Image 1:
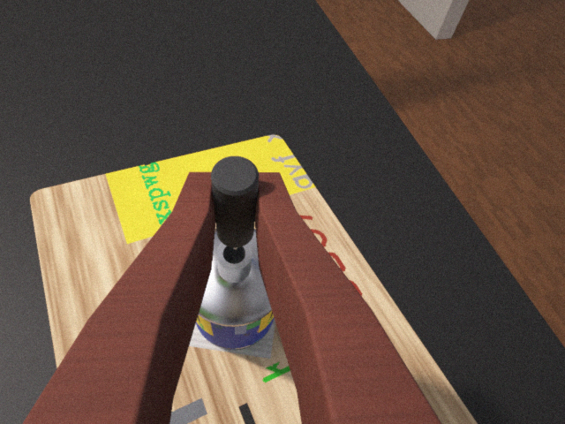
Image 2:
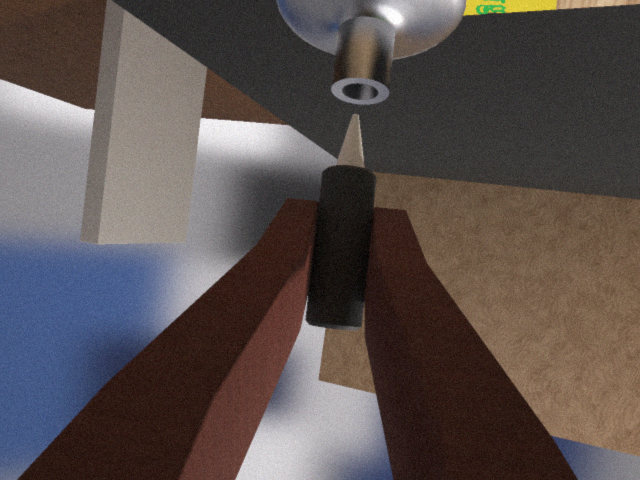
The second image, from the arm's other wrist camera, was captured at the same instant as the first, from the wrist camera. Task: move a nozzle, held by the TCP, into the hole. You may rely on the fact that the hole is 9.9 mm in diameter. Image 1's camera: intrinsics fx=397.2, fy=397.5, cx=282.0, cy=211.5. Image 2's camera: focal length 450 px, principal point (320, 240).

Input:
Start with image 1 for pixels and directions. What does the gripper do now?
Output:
It's lined up and straight, so guide it straight in.
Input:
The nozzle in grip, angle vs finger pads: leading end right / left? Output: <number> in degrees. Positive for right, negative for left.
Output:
0
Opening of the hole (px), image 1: (234, 253)
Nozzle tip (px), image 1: (235, 247)
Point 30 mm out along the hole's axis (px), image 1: (233, 222)
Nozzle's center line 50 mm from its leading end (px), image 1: (235, 184)
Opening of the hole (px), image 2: (360, 91)
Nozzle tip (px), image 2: (355, 115)
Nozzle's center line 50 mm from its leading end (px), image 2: (335, 301)
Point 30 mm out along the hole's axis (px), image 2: (348, 199)
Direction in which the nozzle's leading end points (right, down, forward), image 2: [0.11, -0.99, 0.12]
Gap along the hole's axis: 6.8 mm
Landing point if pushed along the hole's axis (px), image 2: (358, 91)
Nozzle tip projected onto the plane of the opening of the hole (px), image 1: (235, 253)
